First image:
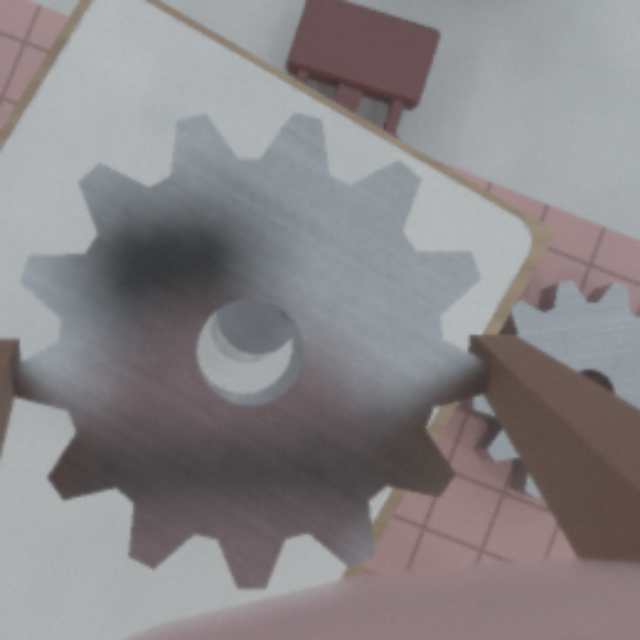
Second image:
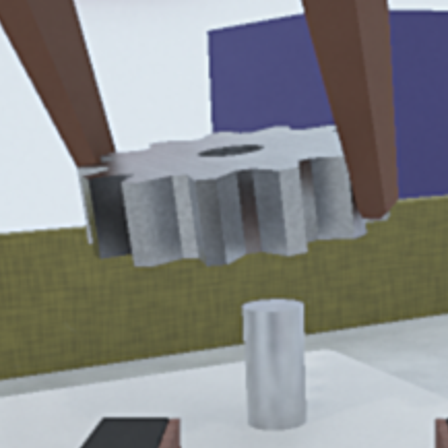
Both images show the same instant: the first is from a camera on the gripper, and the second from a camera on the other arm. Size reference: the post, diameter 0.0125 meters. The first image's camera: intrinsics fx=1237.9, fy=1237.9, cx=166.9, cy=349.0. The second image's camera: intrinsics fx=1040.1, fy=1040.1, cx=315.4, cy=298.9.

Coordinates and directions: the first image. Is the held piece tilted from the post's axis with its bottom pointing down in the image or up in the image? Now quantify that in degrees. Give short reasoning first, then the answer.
Bottom at (243, 344)
10 mm back along its center line: (248, 349)
If it were straight, that would be at (248, 339)
The difference has a component of 9.8 px down in the image
At about 7.76 px/mm, that's 9.8 / 7.76 = 1.3 mm
Its upper end leans asin(1.3 / 10) = 7° that way, so its bottom points up in the image
=> up, 7°
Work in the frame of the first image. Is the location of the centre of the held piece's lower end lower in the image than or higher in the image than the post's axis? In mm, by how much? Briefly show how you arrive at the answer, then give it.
Bottom at (243, 344), post at (257, 313)
Gap along the axis ≈ 17.1 mm
Pushed straight on, it lands at (236, 352)
Its miss has a component of 38.9 px down in the image
Scale that way ≈ 6.62 px/mm
Offset = 38.9 / 6.62 = 5.9 mm
=> lower, 5.9 mm
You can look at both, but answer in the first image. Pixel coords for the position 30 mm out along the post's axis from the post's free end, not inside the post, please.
(275, 291)
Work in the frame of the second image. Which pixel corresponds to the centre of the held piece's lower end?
(239, 225)
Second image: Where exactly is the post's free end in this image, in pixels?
(272, 305)
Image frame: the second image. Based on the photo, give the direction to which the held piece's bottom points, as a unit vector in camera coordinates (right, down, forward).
[0.10, 0.95, 0.29]
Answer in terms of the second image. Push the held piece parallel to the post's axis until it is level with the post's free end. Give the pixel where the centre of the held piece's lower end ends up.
(243, 309)
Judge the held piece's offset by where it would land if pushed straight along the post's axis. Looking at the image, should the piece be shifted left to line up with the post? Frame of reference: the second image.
No
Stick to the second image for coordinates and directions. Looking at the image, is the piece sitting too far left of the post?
Yes
